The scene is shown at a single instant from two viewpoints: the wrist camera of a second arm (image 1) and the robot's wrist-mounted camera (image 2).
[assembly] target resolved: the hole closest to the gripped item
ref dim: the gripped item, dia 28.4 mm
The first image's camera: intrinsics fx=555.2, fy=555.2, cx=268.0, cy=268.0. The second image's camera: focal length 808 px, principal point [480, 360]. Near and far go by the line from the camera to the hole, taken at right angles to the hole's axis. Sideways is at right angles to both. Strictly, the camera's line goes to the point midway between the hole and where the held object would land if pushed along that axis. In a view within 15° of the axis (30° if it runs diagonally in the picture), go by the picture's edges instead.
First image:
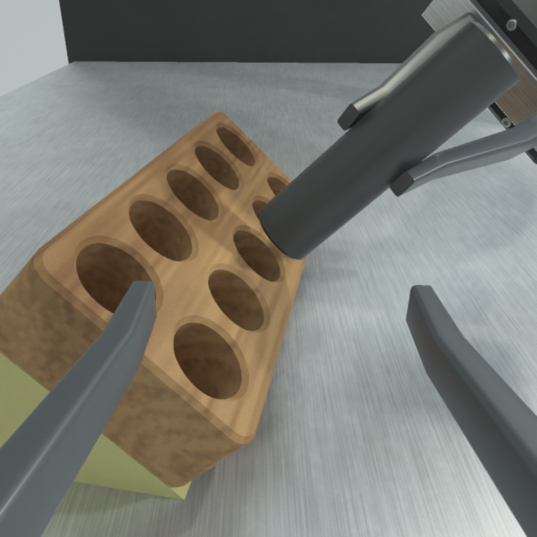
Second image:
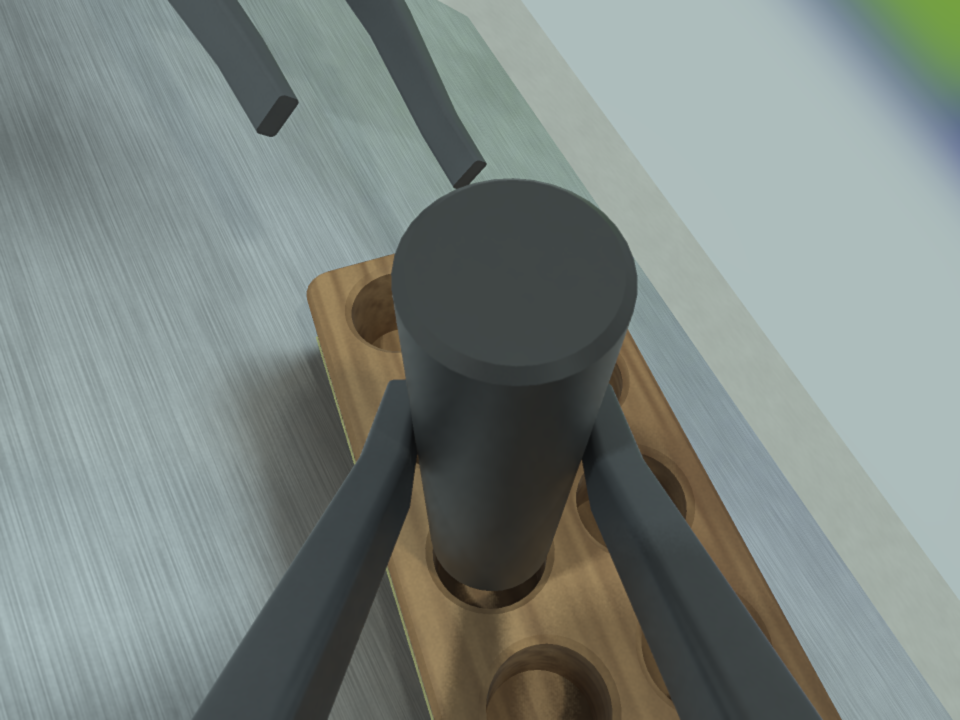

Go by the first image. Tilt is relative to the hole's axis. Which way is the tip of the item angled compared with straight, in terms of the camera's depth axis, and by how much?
Toward the camera, 4°

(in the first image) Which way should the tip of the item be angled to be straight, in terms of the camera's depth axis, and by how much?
Away from the camera, 4°
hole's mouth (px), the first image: [259, 253]
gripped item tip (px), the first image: [279, 236]
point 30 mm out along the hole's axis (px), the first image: [307, 211]
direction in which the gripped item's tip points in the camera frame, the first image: [-0.71, 0.59, 0.38]
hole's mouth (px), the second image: [490, 548]
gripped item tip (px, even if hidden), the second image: [491, 530]
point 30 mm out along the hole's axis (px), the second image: [492, 502]
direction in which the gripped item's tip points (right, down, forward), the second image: [-0.01, 0.46, 0.89]
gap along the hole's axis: 12.7 mm
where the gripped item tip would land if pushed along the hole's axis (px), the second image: [490, 548]
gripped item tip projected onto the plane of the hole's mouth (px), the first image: [259, 253]
